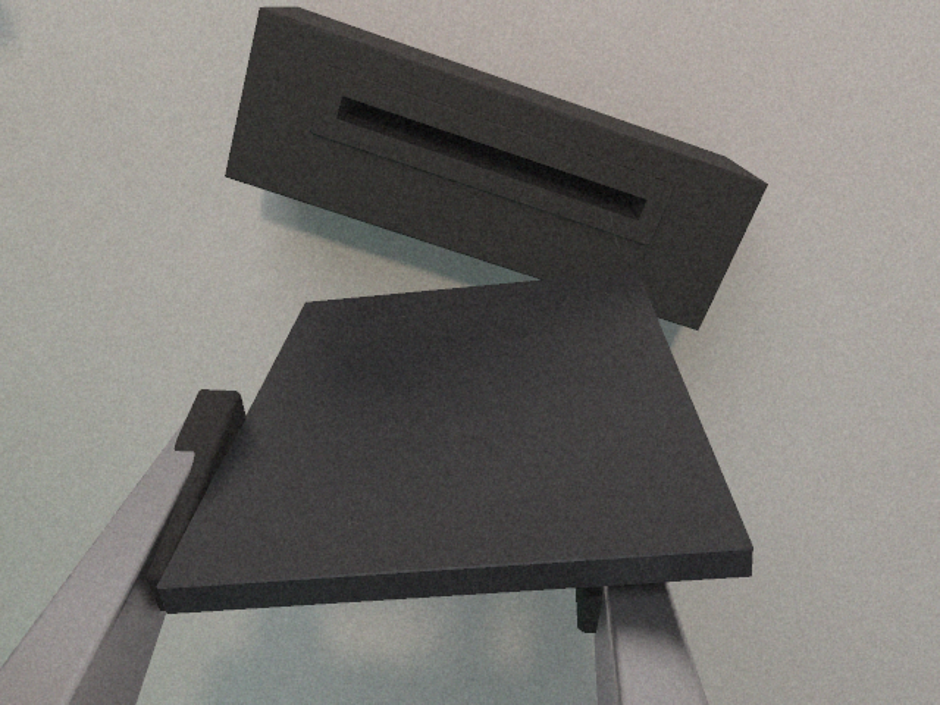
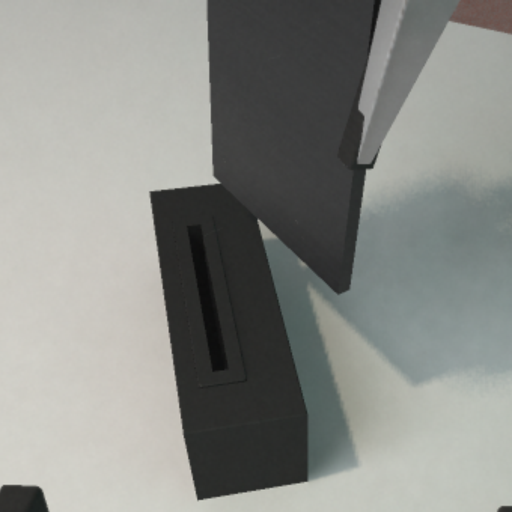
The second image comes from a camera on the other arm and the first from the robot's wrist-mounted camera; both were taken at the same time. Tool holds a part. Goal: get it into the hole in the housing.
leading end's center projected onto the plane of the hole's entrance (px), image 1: (472,268)
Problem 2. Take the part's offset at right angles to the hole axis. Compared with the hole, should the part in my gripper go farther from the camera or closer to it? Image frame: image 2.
It should go closer to the camera.
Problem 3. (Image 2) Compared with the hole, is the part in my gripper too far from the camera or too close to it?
It's too far from the camera.
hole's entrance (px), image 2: (206,292)
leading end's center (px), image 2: (277,230)
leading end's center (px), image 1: (469,296)
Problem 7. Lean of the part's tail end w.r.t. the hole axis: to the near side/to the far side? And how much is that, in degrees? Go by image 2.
1 degree to the far side
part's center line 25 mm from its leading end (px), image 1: (465,353)
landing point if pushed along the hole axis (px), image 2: (279,276)
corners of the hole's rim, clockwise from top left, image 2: (186,226), (200,224), (228,369), (212,371)
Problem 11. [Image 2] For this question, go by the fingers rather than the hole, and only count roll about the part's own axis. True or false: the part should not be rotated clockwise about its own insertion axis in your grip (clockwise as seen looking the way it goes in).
False
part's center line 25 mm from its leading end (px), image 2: (280,156)
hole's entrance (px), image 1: (493,159)
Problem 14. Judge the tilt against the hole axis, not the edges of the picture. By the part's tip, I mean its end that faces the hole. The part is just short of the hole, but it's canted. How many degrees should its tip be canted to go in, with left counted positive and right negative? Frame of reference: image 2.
-4°
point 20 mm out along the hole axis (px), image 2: (199,242)
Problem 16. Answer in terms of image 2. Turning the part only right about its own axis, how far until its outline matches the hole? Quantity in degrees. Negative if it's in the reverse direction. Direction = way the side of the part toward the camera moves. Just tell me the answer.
-25
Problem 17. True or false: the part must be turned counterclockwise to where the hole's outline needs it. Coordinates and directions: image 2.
False
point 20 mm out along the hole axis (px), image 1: (493,178)
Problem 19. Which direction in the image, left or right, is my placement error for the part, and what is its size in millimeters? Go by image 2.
Right, 24 mm
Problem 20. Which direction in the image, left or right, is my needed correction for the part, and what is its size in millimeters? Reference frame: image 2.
Left, 24 mm
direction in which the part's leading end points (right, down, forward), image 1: [0.03, -0.46, 0.89]
